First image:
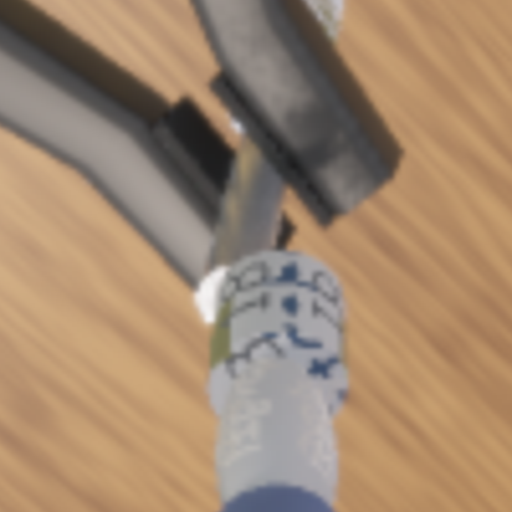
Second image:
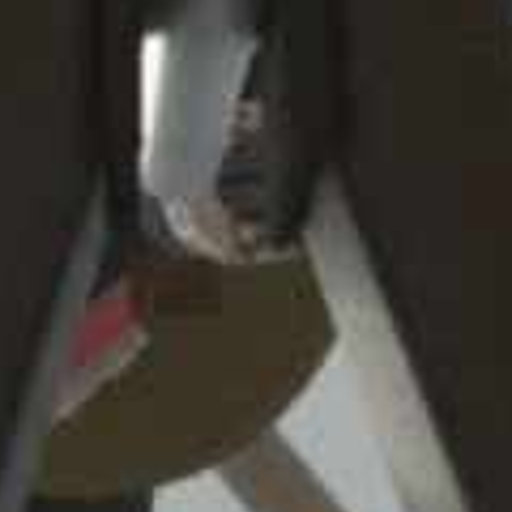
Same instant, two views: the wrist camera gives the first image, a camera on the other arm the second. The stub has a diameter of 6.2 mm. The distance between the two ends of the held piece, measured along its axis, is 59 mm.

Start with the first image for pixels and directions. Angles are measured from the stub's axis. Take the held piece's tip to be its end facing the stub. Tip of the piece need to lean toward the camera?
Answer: No
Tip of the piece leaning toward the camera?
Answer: Yes
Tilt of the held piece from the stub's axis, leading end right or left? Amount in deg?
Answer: left, 6°
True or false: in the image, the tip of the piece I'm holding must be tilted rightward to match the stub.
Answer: True
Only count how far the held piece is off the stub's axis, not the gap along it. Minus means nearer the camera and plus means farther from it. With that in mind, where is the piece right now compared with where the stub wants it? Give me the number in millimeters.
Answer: -4.7 mm
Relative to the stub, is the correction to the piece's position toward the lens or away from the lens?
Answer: Away from the lens
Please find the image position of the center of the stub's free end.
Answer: (230, 298)
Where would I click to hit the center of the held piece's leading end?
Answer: (279, 301)
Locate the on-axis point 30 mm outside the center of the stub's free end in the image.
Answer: (192, 464)
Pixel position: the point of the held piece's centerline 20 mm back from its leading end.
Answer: (277, 453)
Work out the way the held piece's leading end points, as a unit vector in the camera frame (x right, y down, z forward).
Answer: [-0.10, -0.46, 0.88]
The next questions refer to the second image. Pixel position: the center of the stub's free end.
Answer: (175, 154)
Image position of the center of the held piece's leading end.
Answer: (259, 180)
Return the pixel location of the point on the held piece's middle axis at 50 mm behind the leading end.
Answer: (176, 207)
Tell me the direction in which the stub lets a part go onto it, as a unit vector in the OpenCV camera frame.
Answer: [0.08, -0.34, -0.94]
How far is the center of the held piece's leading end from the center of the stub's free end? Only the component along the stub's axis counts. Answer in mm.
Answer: 8.6 mm
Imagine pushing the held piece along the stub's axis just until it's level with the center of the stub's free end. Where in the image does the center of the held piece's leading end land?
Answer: (270, 149)
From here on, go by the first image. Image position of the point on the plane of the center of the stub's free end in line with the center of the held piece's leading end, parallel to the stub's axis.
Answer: (286, 261)
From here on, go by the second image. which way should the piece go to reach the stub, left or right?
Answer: left
